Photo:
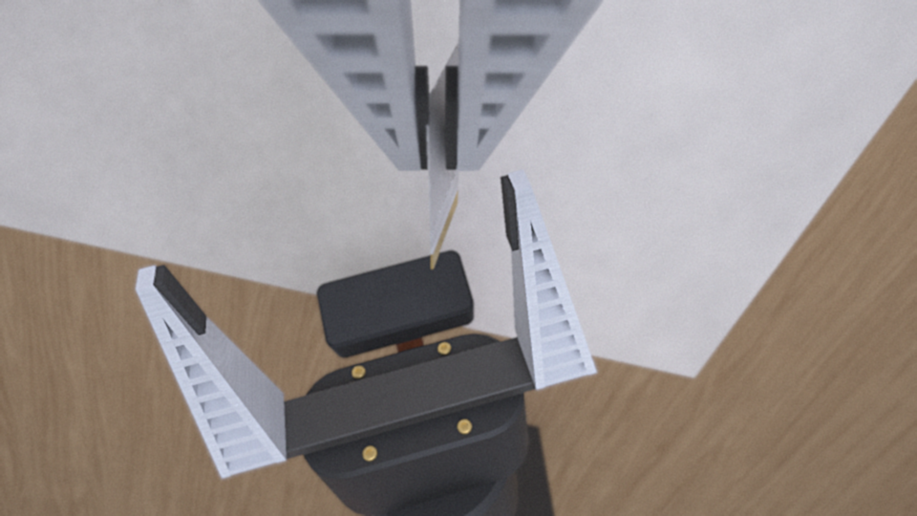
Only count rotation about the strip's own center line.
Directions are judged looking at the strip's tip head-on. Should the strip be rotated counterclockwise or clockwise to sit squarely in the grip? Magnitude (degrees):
Clockwise, 14°
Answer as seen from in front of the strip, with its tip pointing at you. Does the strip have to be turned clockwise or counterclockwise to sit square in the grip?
Clockwise
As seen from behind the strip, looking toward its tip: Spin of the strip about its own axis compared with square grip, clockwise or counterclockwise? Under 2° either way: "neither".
Clockwise
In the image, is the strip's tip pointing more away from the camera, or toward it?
Away
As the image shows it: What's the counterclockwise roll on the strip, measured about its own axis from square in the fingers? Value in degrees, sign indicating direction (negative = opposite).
-14
